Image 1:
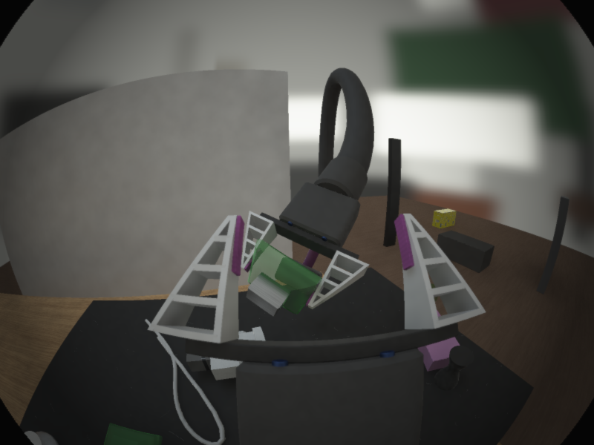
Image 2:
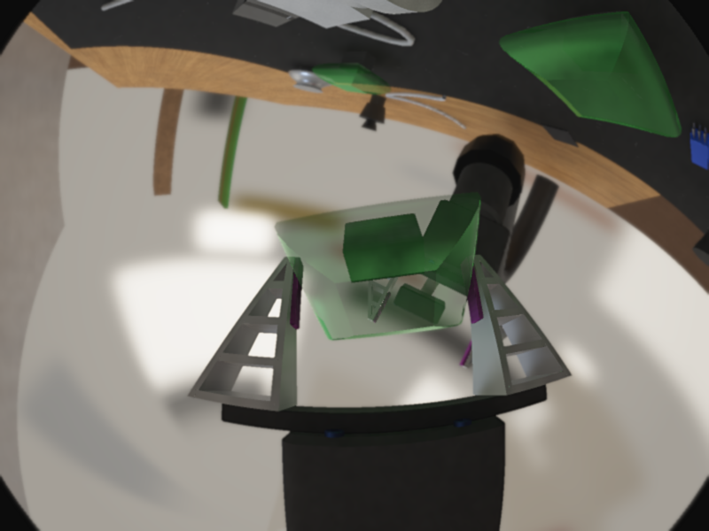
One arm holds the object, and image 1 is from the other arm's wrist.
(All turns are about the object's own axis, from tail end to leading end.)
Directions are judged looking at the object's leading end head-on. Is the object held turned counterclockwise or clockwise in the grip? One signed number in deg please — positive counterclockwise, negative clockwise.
-11

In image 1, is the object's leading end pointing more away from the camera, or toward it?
Toward

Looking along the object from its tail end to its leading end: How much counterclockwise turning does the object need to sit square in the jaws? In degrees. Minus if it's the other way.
-11
